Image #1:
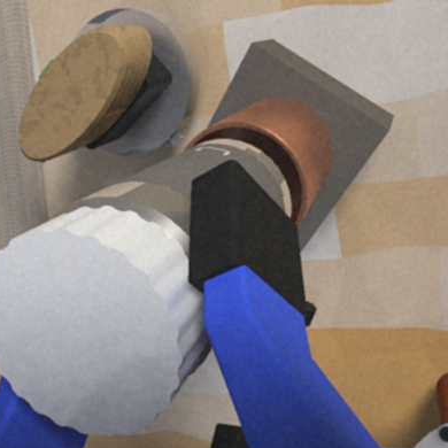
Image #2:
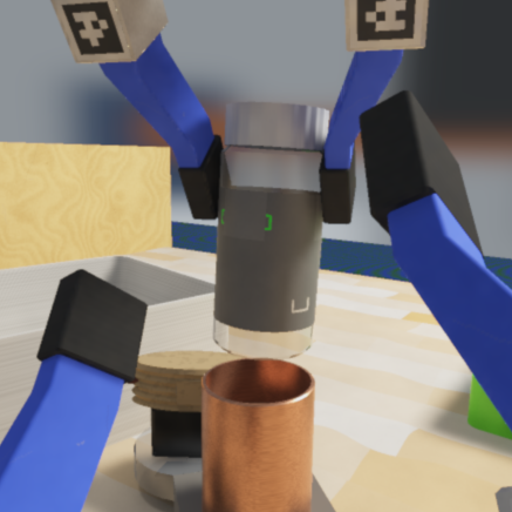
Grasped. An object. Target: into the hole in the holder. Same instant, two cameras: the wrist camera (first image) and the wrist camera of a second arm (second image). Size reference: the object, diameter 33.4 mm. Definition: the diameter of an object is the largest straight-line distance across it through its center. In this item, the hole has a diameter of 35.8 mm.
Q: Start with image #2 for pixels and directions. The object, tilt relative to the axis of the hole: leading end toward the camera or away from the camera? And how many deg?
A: toward, 1°

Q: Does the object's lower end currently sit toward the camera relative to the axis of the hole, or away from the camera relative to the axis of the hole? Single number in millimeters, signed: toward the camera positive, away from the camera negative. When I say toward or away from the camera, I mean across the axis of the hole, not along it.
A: 0

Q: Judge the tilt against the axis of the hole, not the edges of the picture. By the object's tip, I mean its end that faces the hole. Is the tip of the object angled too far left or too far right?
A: Too far left

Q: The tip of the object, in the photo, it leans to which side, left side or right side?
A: left
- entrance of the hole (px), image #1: [237, 192]
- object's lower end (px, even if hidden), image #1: [227, 204]
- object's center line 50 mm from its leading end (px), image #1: [149, 273]
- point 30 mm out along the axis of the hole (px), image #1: [200, 228]
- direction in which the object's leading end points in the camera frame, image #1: [0.33, -0.36, 0.87]
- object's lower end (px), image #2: [262, 344]
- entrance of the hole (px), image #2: [258, 378]
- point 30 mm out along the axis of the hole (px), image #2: [259, 292]
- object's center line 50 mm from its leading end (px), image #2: [272, 193]
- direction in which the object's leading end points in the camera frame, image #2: [-0.06, 0.98, 0.17]
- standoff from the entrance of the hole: 12 mm
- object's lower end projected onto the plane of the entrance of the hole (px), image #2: [261, 379]
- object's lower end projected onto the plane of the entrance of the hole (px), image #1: [241, 191]

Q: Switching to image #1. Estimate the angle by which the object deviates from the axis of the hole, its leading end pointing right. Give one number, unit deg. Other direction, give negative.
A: -1
